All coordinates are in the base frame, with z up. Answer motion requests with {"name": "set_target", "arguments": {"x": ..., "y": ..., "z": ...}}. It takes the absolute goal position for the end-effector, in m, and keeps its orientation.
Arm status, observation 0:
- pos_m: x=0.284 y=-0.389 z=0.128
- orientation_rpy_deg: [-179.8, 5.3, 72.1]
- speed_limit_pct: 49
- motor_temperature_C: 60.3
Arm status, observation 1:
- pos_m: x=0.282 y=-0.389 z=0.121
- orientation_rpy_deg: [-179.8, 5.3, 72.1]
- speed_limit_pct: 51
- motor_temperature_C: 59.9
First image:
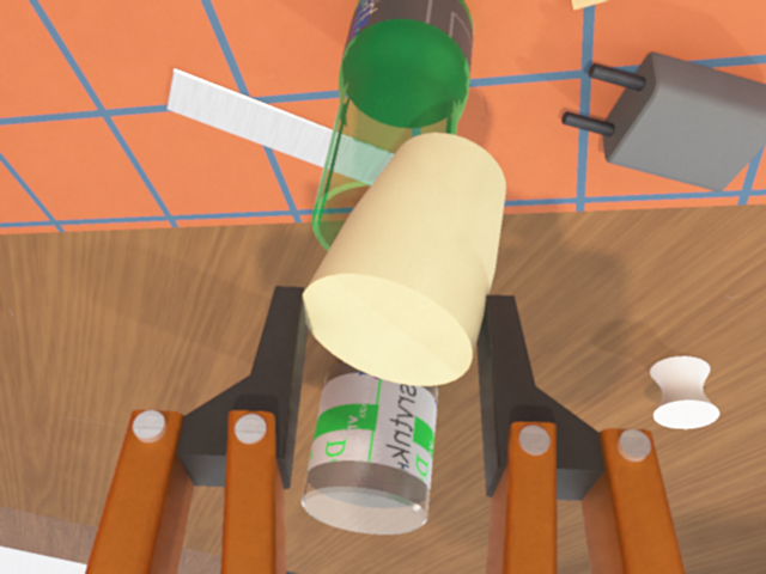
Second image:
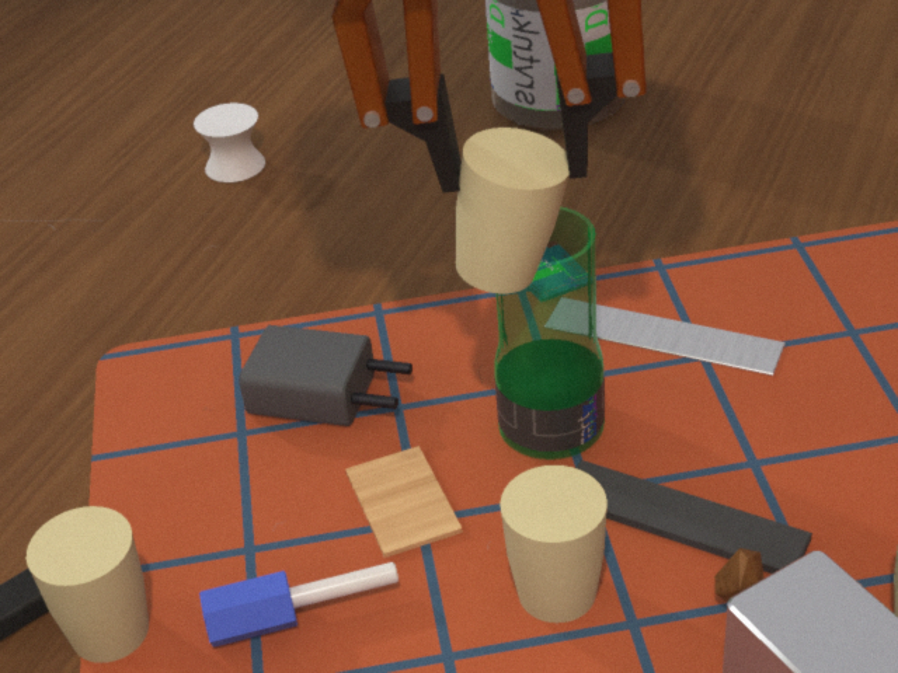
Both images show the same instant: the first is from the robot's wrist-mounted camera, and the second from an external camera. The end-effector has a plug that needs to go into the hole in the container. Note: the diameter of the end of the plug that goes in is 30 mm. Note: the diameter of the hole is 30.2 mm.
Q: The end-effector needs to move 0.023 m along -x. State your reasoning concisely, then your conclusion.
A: Now at x=0.282 y=-0.389 z=0.121
Move by x=-0.023 y=0.000 z=0.000
x: 0.282 - 0.023 = 0.259
y: -0.389 + 0.000 = -0.389
z: 0.121 + 0.000 = 0.121
Answer: {"name": "set_target", "arguments": {"x": 0.259, "y": -0.389, "z": 0.121}}
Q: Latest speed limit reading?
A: 51%
